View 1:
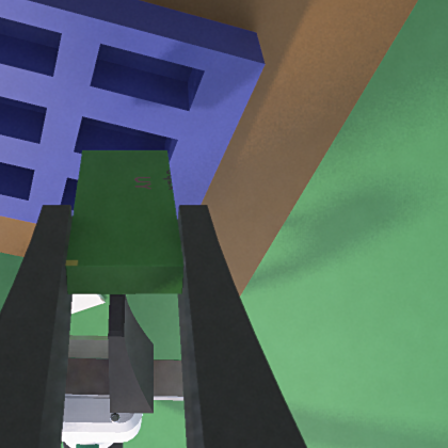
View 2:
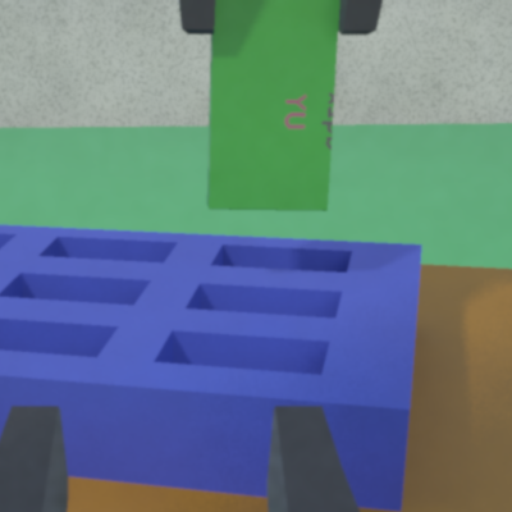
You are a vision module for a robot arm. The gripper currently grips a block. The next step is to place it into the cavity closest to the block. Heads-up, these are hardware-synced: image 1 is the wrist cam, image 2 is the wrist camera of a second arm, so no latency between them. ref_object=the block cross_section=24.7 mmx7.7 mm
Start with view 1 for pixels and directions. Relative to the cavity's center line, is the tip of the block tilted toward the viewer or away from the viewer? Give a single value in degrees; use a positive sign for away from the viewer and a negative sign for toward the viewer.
11

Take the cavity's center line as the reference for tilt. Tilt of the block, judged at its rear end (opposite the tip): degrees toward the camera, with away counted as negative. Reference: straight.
11°

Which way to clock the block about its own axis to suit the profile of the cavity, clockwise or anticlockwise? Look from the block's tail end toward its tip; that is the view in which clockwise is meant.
Clockwise

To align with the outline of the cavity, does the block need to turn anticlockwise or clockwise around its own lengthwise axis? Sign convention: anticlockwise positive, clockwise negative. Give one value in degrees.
-15

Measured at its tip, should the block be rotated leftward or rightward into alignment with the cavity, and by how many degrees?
Rightward, 2°

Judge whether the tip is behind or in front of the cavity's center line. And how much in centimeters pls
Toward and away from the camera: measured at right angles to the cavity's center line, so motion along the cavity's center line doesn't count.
0.7 cm in front

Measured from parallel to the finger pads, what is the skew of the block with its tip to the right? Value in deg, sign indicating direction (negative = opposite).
-1
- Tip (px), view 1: (124, 162)
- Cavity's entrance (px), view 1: (125, 145)
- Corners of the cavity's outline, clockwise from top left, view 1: (82, 116), (178, 139), (165, 173), (73, 152)
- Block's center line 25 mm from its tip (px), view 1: (124, 206)
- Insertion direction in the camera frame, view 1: [0.04, -0.65, 0.76]
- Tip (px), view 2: (266, 207)
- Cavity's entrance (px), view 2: (264, 299)
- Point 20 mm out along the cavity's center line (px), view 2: (265, 208)
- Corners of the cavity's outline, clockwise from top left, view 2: (199, 283), (342, 291), (335, 318), (184, 308)
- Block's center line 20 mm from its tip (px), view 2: (270, 109)
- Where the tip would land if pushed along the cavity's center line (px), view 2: (265, 287)
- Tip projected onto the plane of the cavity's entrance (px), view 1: (127, 127)

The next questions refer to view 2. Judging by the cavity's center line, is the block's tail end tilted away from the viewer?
Yes

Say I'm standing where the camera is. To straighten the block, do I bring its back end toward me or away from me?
Toward
